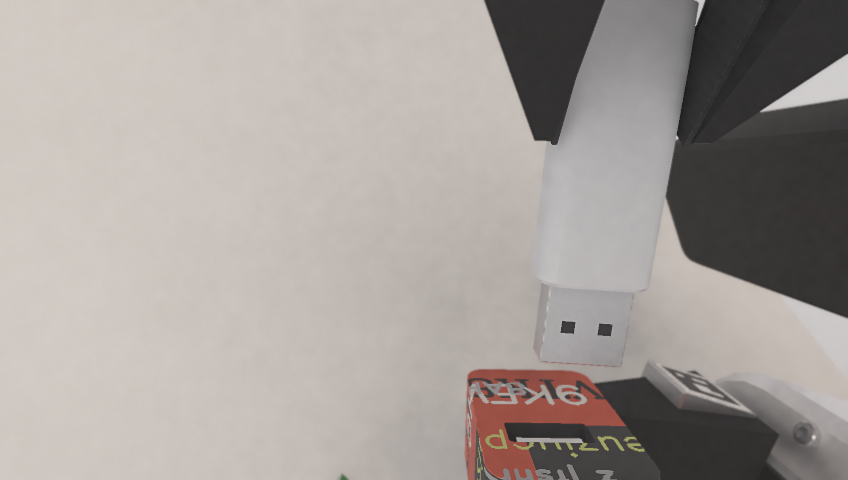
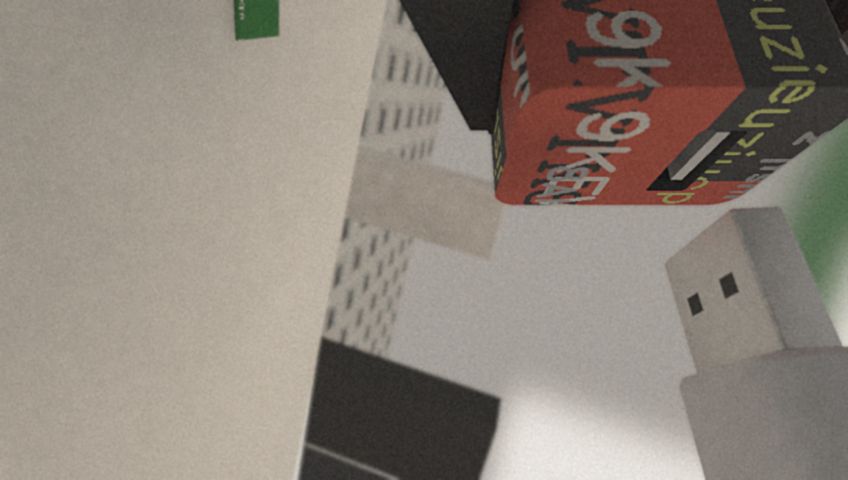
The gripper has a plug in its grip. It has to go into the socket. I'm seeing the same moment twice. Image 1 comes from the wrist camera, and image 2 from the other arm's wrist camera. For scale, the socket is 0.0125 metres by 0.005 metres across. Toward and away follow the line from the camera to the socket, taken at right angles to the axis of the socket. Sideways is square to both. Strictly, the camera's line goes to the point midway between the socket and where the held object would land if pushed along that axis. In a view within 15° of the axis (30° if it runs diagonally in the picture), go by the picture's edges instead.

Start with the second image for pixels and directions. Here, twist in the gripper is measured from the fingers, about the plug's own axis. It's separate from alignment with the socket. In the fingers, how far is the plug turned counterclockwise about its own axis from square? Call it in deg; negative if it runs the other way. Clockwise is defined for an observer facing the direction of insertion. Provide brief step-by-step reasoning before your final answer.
Across its tip, its midline runs from (691, 238) to (738, 236)
Square in the fingers, that would run from (691, 238) to (738, 236)
So it's rolled about 0°
Answer: 0
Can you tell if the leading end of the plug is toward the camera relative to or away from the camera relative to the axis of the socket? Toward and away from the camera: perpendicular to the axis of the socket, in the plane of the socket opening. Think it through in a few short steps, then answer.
The second image: tip at (715, 237), socket at (691, 164)
The first image: tip at (575, 358), socket at (548, 432)
Let g be the gap along the axis, d the offset away from the second image's camera, and s the offset to the right in the second image
s ≈ 0.4 mm
In the second image it looks 7.3 mm out along the axis: 0.89 g + 0.46 d = 7.3
In the first image it looks 10.9 mm out along the axis: 0.86 g - 0.4 d - 0.32 s = 10.9
Solving: g = 10.6 mm, d = -4.7 mm
Answer: toward
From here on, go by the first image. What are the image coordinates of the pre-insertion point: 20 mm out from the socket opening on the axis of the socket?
(557, 302)
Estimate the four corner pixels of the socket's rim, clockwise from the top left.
(503, 422), (584, 423), (596, 443), (509, 441)
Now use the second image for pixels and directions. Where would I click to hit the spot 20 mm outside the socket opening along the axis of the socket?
(738, 343)
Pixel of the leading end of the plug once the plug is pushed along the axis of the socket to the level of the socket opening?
(690, 143)
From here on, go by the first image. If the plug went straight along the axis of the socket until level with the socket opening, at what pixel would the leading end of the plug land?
(570, 424)
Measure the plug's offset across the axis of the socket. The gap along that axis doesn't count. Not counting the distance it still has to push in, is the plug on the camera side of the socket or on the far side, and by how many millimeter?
On the far side, 3.5 mm.
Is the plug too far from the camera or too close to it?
Too far from the camera, by 3.5 mm.
